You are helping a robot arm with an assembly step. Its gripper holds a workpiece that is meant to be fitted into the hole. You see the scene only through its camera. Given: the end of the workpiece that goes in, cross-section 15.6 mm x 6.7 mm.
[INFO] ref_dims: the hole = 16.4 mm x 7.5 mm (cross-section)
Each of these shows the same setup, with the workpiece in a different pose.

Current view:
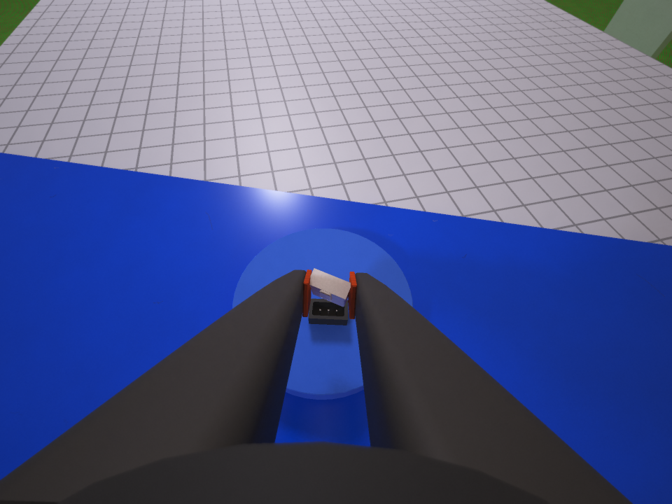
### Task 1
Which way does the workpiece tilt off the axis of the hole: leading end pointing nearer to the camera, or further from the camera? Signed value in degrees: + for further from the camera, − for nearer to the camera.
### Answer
11.5
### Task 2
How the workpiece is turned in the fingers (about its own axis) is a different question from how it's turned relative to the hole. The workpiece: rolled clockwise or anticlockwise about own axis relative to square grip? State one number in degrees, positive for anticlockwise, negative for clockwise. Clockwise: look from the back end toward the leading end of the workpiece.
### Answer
-21.1
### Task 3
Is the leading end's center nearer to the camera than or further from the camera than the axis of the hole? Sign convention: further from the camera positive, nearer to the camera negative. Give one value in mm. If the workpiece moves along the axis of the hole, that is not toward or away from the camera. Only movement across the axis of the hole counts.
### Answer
-1.7
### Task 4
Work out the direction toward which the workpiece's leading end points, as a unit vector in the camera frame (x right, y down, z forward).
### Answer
[0.02, 0.41, 0.91]

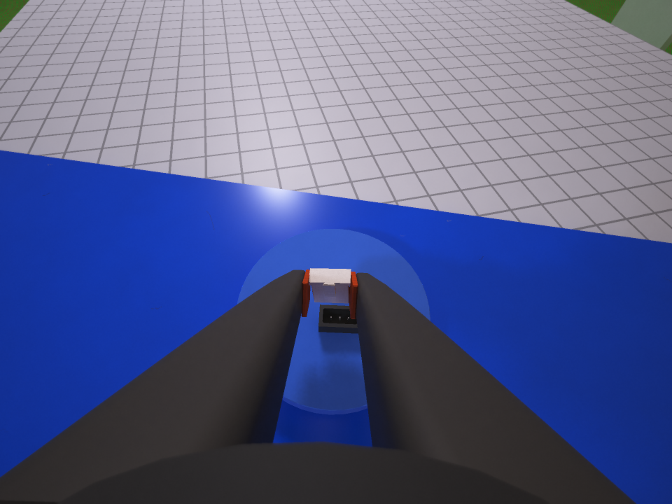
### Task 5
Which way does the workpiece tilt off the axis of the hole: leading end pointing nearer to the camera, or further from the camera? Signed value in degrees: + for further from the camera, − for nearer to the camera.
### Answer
-6.3
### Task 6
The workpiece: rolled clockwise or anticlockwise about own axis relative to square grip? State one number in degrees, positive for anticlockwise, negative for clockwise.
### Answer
-2.4
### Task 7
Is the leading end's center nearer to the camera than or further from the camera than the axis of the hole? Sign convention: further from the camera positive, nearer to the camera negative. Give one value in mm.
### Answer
3.8
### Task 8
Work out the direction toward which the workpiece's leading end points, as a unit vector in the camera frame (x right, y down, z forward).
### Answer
[0.05, 0.67, 0.74]

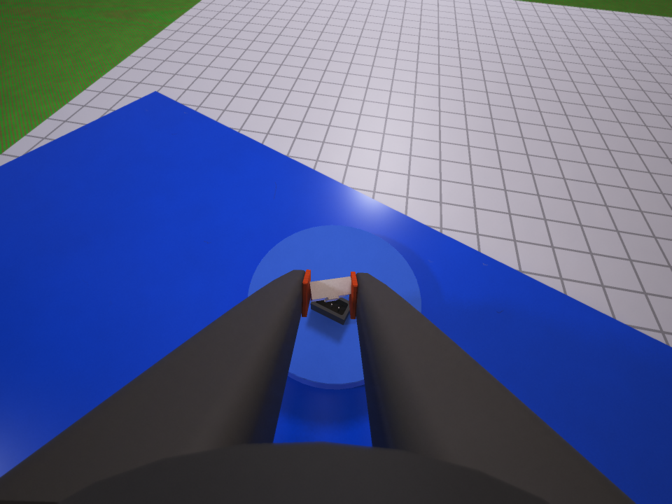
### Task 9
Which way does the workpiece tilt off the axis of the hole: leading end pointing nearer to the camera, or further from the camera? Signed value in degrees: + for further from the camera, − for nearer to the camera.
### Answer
20.0
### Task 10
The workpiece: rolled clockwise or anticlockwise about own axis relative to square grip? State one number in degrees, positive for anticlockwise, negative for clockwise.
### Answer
11.6
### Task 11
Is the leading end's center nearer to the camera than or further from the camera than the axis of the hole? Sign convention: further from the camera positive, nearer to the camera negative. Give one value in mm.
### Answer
-5.7
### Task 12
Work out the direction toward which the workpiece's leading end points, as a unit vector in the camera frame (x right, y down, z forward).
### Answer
[-0.16, 0.25, 0.95]

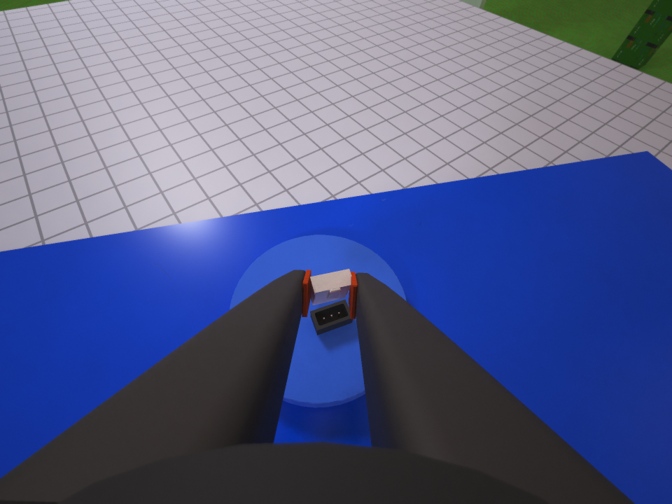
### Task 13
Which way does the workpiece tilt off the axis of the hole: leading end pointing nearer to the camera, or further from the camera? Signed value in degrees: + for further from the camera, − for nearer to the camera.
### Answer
4.0
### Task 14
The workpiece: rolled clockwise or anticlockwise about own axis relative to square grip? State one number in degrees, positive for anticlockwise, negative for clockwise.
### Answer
18.9
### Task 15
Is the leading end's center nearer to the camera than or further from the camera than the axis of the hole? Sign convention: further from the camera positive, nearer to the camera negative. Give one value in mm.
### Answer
-0.9
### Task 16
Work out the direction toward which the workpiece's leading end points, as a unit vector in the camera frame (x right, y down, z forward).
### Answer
[-0.16, 0.51, 0.85]

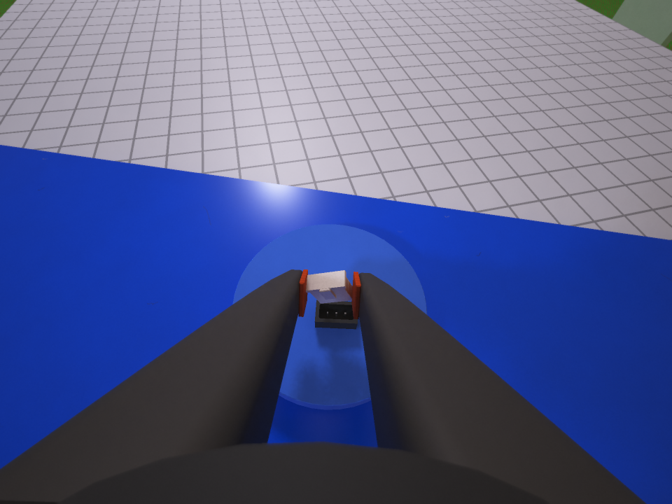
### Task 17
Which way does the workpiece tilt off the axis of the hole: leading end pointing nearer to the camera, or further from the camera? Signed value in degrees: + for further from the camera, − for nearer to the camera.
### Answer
4.9
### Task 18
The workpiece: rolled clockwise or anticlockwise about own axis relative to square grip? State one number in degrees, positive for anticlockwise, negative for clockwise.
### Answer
0.6
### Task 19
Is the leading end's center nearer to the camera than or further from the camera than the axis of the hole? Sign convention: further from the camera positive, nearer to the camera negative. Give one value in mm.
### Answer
3.5
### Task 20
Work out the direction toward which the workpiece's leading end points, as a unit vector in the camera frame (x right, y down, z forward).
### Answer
[0.31, 0.51, 0.80]

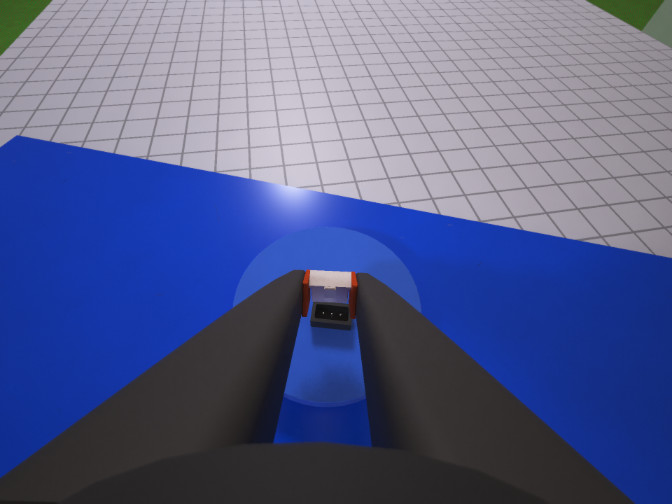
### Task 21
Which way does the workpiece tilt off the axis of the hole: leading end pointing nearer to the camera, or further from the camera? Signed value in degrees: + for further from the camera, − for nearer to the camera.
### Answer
0.0
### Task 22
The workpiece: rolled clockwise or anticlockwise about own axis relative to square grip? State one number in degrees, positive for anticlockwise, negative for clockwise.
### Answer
0.0
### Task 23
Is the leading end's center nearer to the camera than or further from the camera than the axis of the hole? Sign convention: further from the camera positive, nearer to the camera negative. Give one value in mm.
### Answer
1.8
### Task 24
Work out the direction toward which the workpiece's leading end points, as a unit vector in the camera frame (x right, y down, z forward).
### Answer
[-0.04, 0.57, 0.82]

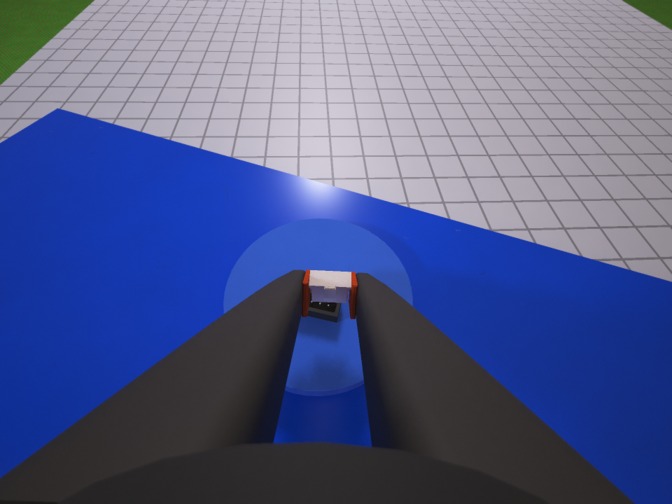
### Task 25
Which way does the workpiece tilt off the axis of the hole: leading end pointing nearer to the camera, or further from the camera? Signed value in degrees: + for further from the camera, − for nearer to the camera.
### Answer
0.0
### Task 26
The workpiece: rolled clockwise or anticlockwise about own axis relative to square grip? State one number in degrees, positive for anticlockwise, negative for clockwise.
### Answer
0.0
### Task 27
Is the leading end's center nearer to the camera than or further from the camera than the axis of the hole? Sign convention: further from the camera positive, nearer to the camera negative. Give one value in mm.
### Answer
-2.2
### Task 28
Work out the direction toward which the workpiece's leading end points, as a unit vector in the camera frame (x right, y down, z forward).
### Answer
[-0.04, 0.57, 0.82]
